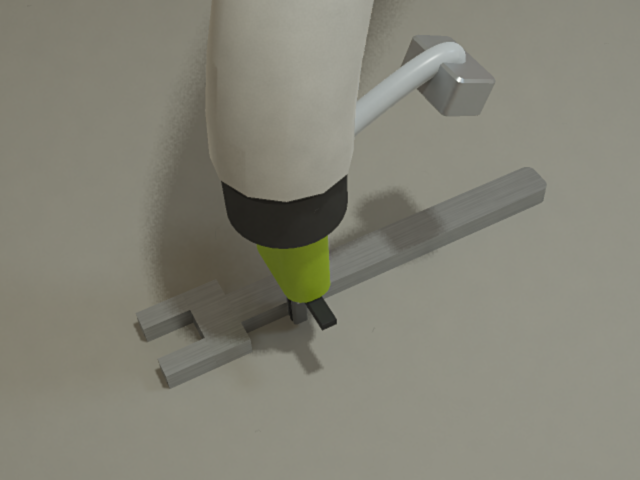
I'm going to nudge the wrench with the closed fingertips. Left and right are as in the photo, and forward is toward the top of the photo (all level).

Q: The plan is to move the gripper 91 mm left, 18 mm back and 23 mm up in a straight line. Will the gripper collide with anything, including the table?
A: Yes.
